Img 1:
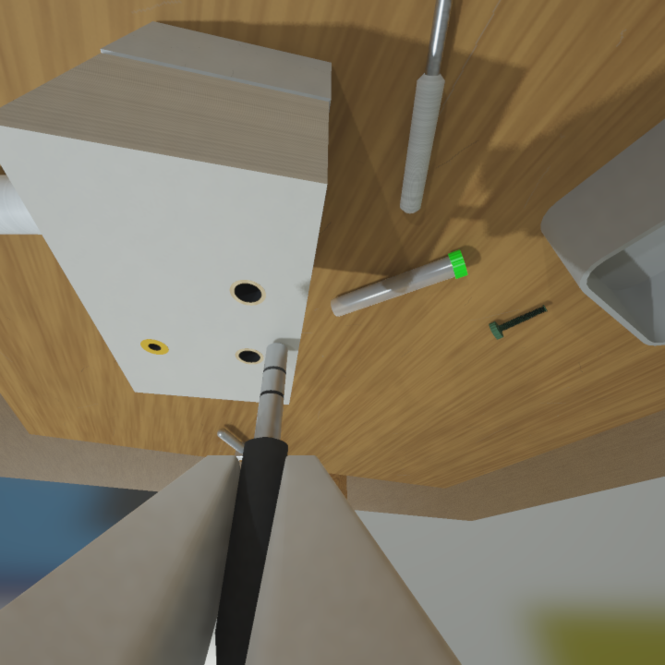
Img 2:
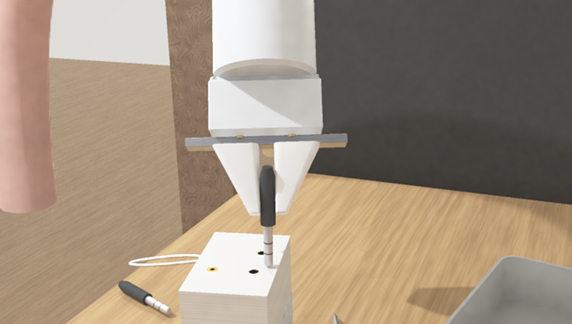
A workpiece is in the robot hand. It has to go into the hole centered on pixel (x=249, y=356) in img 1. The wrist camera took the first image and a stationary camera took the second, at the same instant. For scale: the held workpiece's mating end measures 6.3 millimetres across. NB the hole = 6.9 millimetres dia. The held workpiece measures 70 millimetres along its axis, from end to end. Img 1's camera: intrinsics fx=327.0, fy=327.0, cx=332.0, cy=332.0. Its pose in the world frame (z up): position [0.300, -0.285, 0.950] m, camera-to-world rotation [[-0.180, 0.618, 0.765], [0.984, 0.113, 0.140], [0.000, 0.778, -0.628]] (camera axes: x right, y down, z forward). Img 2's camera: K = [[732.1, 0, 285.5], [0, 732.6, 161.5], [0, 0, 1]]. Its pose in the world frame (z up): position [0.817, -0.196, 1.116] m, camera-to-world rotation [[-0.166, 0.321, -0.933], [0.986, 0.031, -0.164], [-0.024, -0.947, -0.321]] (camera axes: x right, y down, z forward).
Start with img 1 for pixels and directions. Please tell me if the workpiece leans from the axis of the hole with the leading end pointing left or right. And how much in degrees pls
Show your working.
Leading end at [277, 347]
50 mm back along its center line: [255, 544]
If it were straight, that would be at [251, 545]
The difference has a component of 3.3 px right
At about 5.03 px/mm, that's 3.3 / 5.03 = 0.7 mm
Its back end leans asin(0.7 / 50) = 1° that way, so its leading end points left
=> 1 degree left
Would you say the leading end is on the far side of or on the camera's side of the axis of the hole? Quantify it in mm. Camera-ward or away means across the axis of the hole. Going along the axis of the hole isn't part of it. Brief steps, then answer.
Img 1: leading end at [277, 347], hole at [249, 356]
Img 2: leading end at [268, 265], hole at [253, 271]
Let g be the gap along the axis, d the offset away from img 1's camera, and s the offset to the right in img 1
s ≈ 7.9 mm
In img 1 it looks -4.2 mm out along the axis: 0.83 g + 0.55 d - 0.02 s = -4.2
In img 2 it looks 3.8 mm out along the axis: 0.89 g - 0.44 d - 0.14 s = 3.8
Solving: g = 1.1 mm, d = -9.0 mm
=> 9.0 mm to the camera's side
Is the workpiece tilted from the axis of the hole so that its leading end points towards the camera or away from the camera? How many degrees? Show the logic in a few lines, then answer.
Leading end at [277, 347]
50 mm back along its center line: [255, 544]
If it were straight, that would be at [251, 545]
The difference has a component of 0.9 px towards the camera
At about 0.68 px/mm, that's 0.9 / 0.68 = 1.3 mm
Its back end leans asin(1.3 / 50) = 1° that way, so its leading end points away from the camera
=> 1 degree away
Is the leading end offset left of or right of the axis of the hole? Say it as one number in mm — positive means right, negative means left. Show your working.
Leading end at [277, 347], hole at [249, 356]
Gap along the axis ≈ 1.1 mm
Pushed straight in, it lands at [278, 344]
Its miss has a component of 26.0 px right
Scale that way ≈ 3.3 px/mm
Offset = 26.0 / 3.3 = 7.9 mm
=> +7.9
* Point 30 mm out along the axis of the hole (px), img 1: [231, 451]
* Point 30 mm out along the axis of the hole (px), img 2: [252, 230]
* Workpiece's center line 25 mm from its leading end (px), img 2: [268, 230]
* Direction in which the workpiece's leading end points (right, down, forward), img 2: [0.00, 0.95, 0.30]
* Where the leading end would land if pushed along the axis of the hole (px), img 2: [268, 266]
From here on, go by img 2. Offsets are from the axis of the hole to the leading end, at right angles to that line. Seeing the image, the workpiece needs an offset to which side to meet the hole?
The left
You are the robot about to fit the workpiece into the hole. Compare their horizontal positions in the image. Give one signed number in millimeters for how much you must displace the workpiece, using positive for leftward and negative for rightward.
+10.1 mm
